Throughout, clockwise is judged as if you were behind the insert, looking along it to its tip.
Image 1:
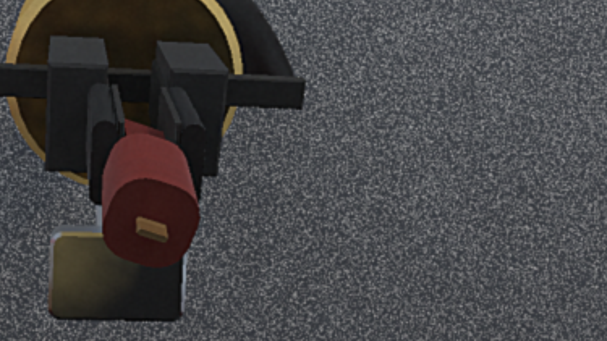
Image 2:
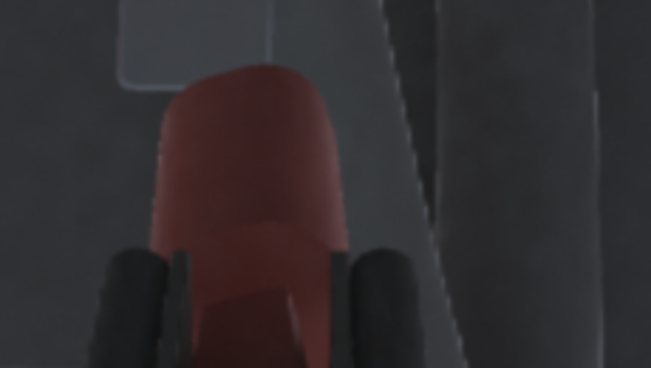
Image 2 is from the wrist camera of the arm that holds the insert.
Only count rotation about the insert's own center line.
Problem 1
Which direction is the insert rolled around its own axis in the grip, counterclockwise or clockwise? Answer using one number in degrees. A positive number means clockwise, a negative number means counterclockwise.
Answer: -16
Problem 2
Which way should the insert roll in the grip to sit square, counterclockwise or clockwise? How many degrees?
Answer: Clockwise, 16°
